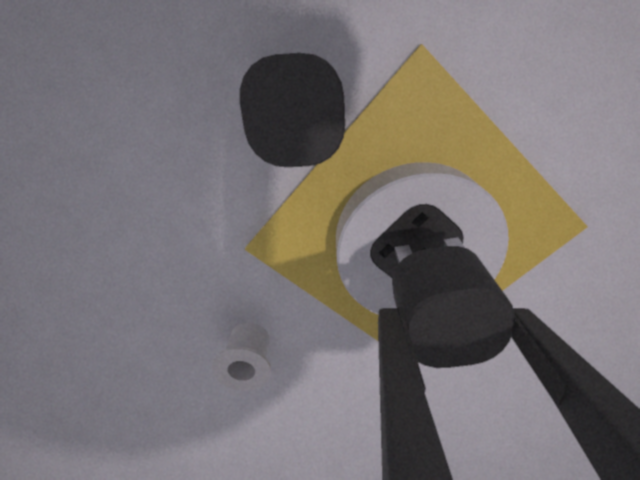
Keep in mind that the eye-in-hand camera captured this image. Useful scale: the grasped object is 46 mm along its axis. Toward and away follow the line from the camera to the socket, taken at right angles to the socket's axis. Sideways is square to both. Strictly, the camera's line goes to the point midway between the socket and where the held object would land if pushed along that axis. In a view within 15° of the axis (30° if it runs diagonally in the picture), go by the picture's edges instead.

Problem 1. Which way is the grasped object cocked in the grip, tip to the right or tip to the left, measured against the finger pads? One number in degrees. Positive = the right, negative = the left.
0
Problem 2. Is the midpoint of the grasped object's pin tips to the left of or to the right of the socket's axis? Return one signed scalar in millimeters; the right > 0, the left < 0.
1.2
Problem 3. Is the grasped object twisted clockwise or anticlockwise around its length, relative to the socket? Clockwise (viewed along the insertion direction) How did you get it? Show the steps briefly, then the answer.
Across its tip, its midline runs from (396, 267) to (457, 258)
Matched to the socket, that would run from (404, 281) to (450, 243)
So it's rolled about 39° clockwise
Final answer: Clockwise
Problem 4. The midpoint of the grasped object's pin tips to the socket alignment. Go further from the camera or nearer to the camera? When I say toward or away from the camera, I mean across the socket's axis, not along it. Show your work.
Tip at (427, 263), socket at (416, 247)
Gap along the axis ≈ 9.9 mm
Pushed straight in, it lands at (421, 252)
Its miss has a component of 7.1 px further from the camera
Scale that way ≈ 1.73 px/mm
Offset = 7.1 / 1.73 = 4.1 mm
Final answer: Nearer
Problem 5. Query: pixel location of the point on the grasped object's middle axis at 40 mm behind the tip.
(454, 321)
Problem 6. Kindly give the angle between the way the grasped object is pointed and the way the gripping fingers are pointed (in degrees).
1°
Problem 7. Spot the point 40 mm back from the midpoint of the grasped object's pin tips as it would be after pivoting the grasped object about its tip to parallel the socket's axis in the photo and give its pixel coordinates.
(455, 320)
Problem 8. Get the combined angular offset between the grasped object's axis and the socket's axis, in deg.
1°
